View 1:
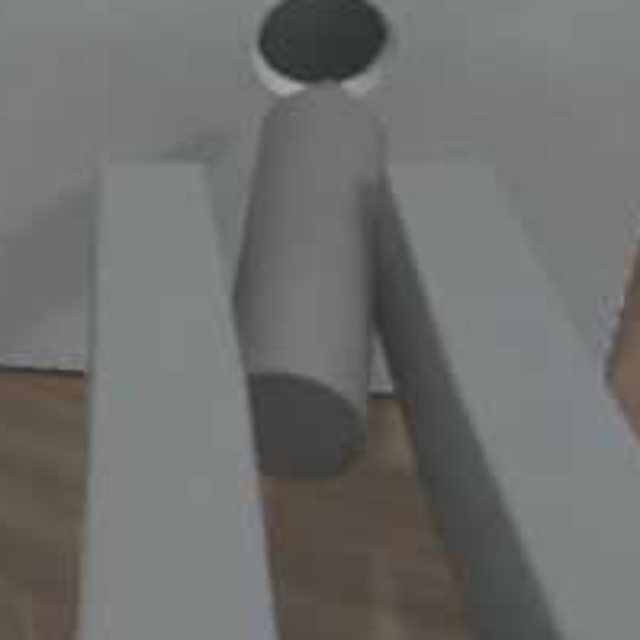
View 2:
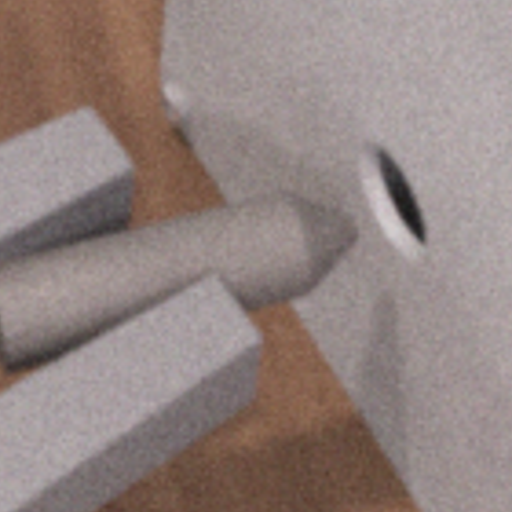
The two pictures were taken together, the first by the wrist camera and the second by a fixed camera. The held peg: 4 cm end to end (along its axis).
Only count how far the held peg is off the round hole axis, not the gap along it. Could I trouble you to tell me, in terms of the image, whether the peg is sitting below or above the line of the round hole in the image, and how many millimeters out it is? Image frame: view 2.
Below, 1 mm
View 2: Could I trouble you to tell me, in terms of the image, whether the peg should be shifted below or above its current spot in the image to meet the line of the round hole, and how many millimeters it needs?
Above, 1 mm
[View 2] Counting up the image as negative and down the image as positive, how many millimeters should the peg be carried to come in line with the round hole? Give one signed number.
-1 mm
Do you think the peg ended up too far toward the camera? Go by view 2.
No
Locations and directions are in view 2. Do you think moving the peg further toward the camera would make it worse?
No
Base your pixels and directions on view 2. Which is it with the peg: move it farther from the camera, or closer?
Move it closer to the camera, 1 mm.
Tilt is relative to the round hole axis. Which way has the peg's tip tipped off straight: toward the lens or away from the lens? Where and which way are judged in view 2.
Toward the lens, by 5°.
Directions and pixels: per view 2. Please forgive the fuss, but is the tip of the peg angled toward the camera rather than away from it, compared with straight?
Yes
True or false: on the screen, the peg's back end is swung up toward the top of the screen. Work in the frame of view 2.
True
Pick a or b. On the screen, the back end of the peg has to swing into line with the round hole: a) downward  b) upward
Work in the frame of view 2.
a
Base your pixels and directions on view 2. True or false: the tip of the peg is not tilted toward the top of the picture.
True
